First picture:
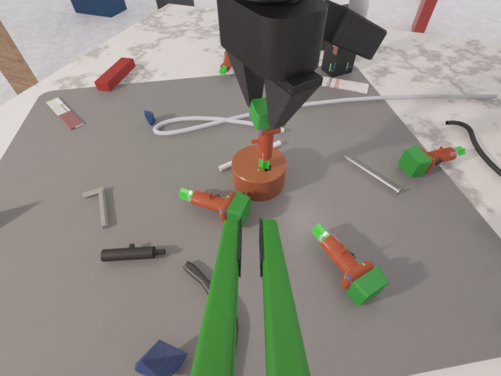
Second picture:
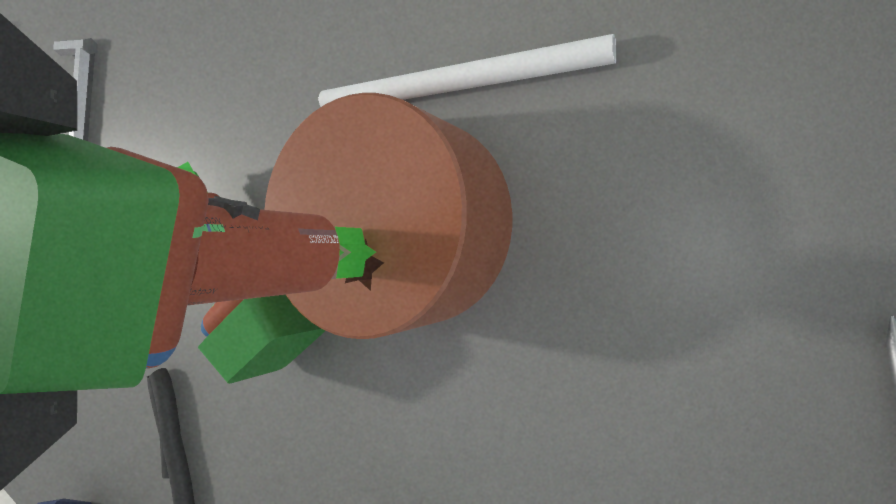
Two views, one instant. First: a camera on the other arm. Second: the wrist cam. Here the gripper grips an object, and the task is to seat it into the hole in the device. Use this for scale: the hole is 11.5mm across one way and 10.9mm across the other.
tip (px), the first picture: [264, 166]
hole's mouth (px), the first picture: [266, 168]
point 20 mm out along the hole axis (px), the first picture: [267, 152]
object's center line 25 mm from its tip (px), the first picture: [265, 146]
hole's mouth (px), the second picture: [361, 265]
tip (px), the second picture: [356, 252]
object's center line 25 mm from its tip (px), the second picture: [272, 253]
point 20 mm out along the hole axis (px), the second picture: [296, 268]
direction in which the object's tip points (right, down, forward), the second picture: [0.43, -0.01, 0.90]
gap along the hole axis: 0.0002 m
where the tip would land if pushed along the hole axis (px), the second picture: [357, 252]
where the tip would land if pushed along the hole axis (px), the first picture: [264, 166]
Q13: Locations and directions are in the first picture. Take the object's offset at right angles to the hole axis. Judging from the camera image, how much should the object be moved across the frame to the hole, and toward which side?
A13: 2.5 mm toward the right
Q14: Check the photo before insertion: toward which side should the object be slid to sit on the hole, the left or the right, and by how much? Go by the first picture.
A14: The right, 2.5 mm
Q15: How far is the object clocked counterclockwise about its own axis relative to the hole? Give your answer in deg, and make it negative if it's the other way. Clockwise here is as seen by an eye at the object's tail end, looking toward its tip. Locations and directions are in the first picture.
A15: -5
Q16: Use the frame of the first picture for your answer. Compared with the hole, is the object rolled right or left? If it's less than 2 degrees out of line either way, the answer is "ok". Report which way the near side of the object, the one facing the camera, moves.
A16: left
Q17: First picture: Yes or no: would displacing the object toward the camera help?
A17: Yes
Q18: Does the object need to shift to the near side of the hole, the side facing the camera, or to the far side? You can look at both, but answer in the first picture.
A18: near
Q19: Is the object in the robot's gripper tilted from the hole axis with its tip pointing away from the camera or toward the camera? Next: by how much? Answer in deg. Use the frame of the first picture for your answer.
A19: 0 degrees
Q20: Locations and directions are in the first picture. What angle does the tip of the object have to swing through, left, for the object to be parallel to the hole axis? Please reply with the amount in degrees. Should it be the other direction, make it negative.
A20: -1
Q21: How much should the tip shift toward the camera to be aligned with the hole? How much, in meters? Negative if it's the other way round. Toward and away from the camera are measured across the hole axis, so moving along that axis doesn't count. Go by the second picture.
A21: 0.0011
